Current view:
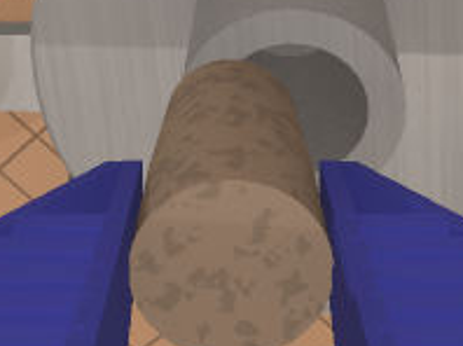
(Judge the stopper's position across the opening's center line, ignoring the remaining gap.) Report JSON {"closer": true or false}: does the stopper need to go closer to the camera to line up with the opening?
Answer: {"closer": true}
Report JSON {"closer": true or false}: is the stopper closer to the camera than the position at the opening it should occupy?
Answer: {"closer": false}
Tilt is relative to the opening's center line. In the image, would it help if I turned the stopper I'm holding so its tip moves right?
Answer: Yes
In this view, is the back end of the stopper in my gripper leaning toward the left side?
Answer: No
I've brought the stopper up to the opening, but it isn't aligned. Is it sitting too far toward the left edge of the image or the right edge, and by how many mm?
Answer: The left edge, 6.7 mm
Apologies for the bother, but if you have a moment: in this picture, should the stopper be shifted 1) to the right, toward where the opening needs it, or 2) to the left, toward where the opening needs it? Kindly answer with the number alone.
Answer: 1
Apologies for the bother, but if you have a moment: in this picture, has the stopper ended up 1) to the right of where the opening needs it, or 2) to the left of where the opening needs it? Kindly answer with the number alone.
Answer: 2
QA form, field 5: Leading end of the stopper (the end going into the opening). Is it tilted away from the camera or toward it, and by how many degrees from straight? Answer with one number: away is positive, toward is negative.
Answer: 5°
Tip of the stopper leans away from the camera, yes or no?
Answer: Yes
